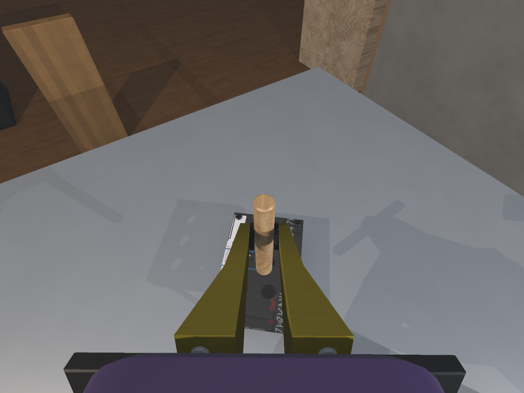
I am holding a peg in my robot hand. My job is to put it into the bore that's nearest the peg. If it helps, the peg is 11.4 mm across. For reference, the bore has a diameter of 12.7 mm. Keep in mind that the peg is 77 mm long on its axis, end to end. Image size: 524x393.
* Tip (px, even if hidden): (264, 268)
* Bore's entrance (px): (268, 291)
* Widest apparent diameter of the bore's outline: 15 px
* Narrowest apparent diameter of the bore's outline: 15 px
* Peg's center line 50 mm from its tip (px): (264, 230)
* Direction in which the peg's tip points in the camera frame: [0.00, 0.62, 0.78]
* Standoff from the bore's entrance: 44.6 mm
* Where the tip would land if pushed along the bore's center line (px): (263, 291)
